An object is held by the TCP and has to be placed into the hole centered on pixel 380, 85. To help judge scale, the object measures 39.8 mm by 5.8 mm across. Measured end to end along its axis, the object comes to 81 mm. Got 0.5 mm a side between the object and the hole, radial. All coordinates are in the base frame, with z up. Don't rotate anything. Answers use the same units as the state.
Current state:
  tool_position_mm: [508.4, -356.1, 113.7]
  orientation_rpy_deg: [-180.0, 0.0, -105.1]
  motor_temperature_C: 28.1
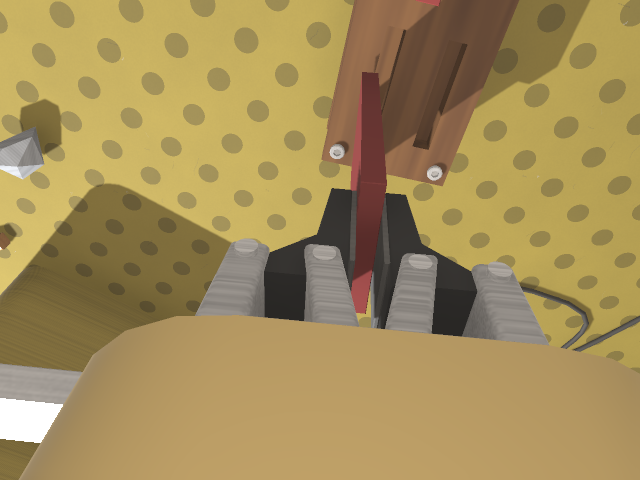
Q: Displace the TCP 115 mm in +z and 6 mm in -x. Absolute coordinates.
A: [502.4, -356.1, 228.7]
